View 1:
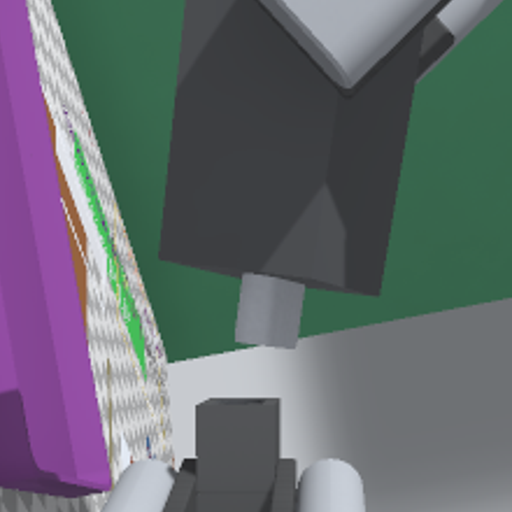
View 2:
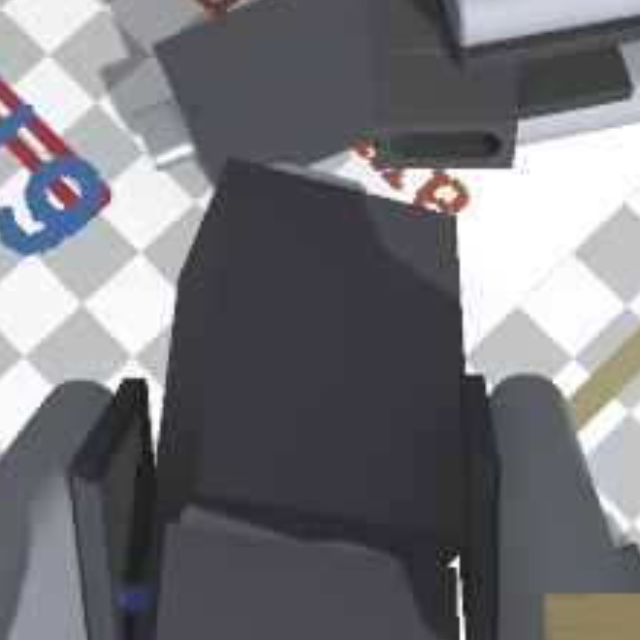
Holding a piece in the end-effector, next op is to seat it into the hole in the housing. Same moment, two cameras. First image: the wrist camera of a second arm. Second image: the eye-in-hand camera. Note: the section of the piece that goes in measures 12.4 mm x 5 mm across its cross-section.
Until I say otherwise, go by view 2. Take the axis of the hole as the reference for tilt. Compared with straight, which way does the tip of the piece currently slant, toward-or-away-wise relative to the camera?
Away from the camera
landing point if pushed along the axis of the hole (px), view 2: [316, 135]
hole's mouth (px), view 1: [240, 401]
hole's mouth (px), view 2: [444, 146]
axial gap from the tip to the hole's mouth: 0.65 cm
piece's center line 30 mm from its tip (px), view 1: [298, 110]
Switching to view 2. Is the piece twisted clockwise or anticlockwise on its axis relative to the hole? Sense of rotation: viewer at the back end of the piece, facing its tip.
clockwise
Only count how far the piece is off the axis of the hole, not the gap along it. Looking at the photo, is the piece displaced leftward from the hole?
Yes
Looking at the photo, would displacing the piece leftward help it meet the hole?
No
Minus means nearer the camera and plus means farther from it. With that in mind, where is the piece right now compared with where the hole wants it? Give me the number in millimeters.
-1.7 mm
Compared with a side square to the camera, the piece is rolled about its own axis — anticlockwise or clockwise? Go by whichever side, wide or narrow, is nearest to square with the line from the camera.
clockwise
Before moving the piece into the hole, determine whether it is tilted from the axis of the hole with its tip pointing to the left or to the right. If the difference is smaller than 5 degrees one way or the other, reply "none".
none
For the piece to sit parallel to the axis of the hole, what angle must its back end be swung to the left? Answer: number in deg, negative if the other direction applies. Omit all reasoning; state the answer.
0
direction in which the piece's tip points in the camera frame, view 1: [-0.14, 0.98, 0.12]
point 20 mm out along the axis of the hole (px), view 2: [447, 304]
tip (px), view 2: [315, 185]
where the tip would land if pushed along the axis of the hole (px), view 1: [266, 395]
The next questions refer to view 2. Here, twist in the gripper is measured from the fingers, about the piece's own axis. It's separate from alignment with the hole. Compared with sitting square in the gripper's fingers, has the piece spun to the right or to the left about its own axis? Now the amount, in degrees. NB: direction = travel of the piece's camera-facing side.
right, 22 degrees
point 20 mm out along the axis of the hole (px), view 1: [239, 228]
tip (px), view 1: [265, 345]
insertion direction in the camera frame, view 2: [-0.01, -0.92, 0.40]
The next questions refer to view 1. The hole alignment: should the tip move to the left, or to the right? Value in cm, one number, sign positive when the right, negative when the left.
-0.32
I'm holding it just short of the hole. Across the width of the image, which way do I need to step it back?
To the left.
